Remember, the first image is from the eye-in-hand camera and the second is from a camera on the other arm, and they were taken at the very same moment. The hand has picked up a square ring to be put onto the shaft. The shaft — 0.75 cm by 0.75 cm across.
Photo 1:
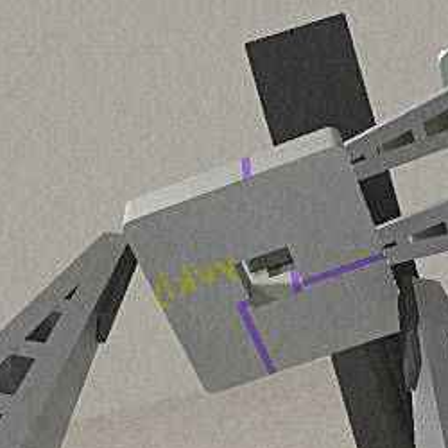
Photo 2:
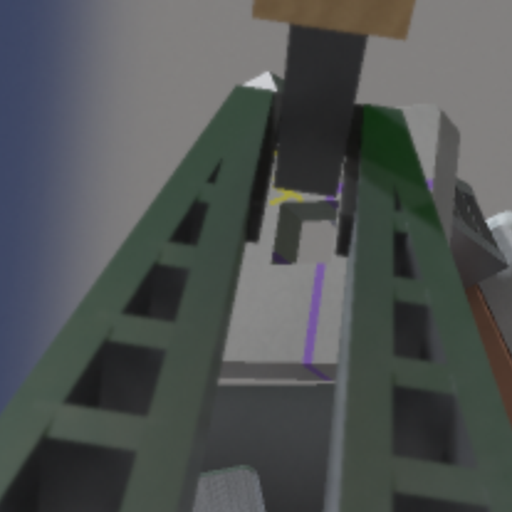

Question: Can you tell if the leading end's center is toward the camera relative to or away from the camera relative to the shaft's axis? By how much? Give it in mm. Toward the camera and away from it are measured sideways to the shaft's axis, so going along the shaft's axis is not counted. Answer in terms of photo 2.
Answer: 1.4 mm toward

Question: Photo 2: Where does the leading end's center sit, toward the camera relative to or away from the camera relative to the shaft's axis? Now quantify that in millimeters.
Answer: 1.4 mm toward
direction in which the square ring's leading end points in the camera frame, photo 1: [-0.05, -0.48, 0.88]
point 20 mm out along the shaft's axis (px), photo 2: (299, 232)
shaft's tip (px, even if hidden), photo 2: (308, 167)
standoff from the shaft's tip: 16.5 mm
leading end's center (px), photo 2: (305, 232)
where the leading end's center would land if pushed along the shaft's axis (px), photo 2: (313, 178)
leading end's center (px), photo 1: (267, 254)
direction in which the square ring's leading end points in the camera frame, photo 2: [-0.44, -0.48, -0.76]
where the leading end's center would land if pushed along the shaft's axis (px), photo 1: (271, 248)
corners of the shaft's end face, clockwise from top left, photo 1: (240, 236), (273, 225), (284, 257), (252, 268)

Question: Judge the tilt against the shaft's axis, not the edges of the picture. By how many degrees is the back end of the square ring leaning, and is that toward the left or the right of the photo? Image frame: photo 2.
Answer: 28°, toward the right.

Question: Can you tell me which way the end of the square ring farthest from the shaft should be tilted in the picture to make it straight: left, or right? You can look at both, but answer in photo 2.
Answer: Left
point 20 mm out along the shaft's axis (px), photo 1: (256, 254)
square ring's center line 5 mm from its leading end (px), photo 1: (269, 271)

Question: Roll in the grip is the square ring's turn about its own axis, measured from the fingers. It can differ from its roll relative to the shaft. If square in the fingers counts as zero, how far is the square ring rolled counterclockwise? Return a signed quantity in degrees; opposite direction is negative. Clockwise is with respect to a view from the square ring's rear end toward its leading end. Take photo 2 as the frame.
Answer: 28
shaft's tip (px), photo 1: (262, 246)
